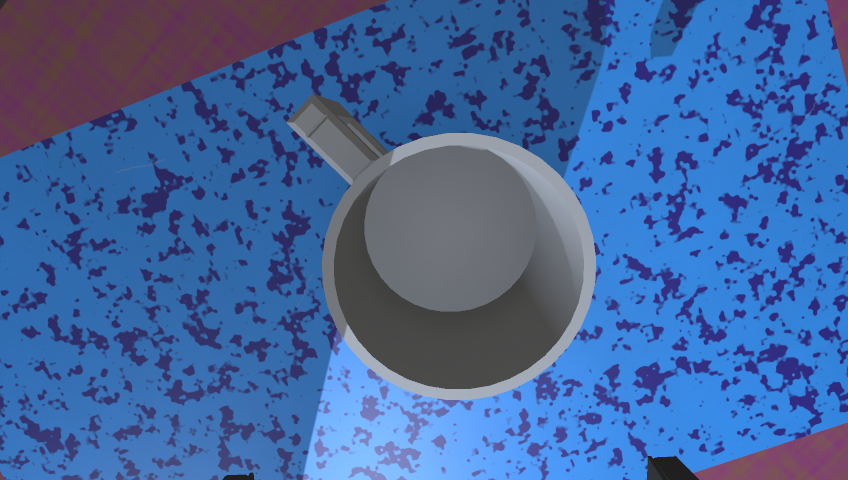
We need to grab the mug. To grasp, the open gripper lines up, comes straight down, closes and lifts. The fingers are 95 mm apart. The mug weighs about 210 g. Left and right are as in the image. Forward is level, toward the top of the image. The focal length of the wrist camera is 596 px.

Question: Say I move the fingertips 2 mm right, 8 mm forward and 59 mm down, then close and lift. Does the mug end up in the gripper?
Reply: No.
